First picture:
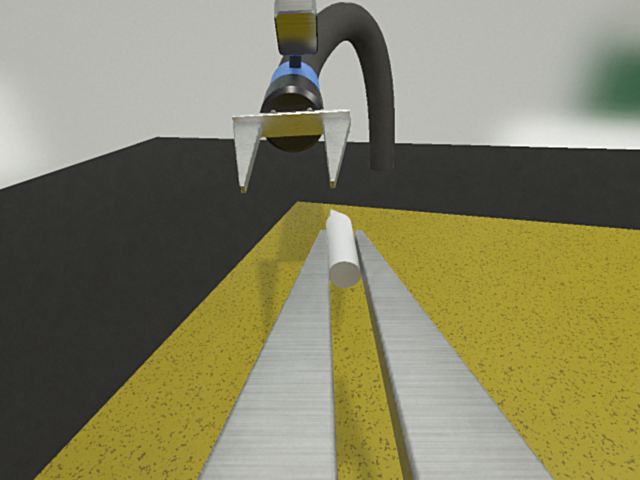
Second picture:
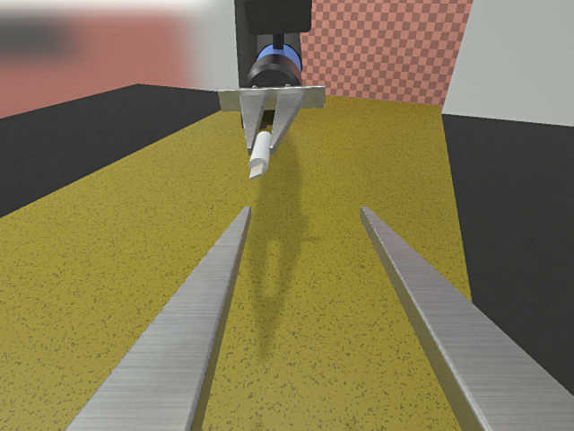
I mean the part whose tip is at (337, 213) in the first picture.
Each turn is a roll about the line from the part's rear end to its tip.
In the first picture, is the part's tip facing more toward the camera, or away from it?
Away

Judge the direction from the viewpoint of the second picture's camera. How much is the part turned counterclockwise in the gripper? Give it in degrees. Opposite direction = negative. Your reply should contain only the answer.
+23
